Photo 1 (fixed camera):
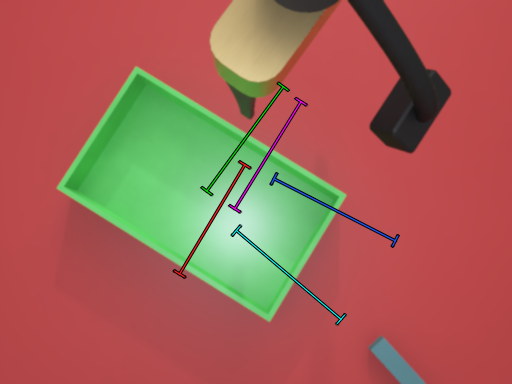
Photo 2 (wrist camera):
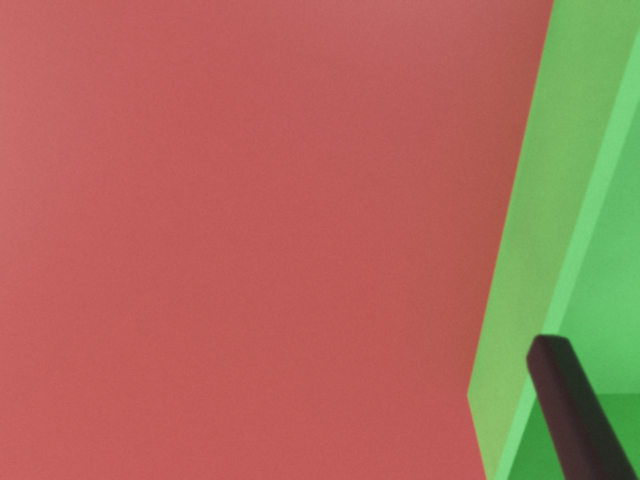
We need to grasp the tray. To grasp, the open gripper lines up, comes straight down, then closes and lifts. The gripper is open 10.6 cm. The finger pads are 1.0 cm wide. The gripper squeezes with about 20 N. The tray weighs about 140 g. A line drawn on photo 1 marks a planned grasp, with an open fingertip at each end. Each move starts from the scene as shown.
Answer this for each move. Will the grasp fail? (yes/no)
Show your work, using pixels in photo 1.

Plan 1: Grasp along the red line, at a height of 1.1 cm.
Open fingertips: (179, 273) and (244, 164)
Way in: clear.
The fingers overlap it by 2.8 cm from their tips.
Width at the pads: 0.4 cm
Once gripped, the pads press on it head-on.
Weight: about 140 g
Center of mass: (204, 194), 5.9 cm horizontally from the middle of where it's gripped
The pads can hold that.
Answer: no

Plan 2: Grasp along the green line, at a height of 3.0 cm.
Open fingertips: (206, 191) and (283, 86)
Way in: clear.
The fingers overlap it by 0.9 cm from their tips.
Width at the pads: 0.4 cm
Once gripped, the pads press on it head-on.
Weight: about 140 g
Center of mass: (204, 194), 5.6 cm horizontally from the middle of where it's gripped
The pads can hold that.
Answer: no

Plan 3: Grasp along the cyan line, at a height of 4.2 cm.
Open fingertips: (236, 230) and (340, 319)
Way in: clear.
Between the pads: nothing. They close 0.3 cm short of it.
Answer: yes

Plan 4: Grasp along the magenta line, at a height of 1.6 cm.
Open fingertips: (234, 208) and (300, 101)
Way in: clear.
The fingers overlap it by 2.3 cm from their tips.
Width at the pads: 0.3 cm
Once gripped, the pads press on it head-on.
Weight: about 140 g
Center of mass: (204, 194), 6.2 cm horizontally from the middle of where it's gripped
The pads can hold that.
Answer: no
